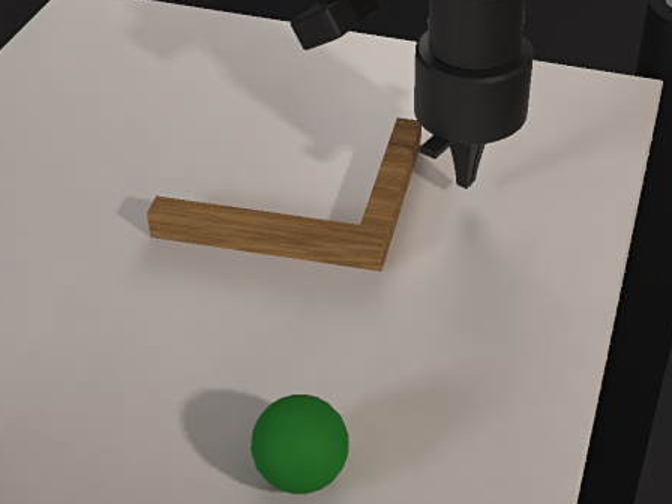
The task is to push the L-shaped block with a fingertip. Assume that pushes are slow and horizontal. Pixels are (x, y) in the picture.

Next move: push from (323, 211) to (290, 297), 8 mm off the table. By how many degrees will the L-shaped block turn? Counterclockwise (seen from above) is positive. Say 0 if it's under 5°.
0
